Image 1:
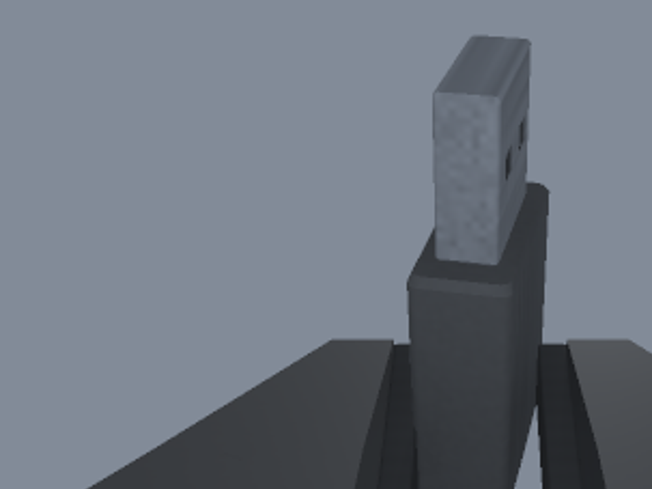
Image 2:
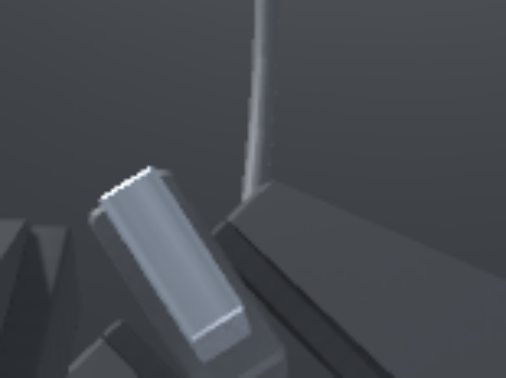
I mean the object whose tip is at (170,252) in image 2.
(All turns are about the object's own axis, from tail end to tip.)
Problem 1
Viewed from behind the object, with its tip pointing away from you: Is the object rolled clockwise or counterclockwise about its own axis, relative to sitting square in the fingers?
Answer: Counterclockwise
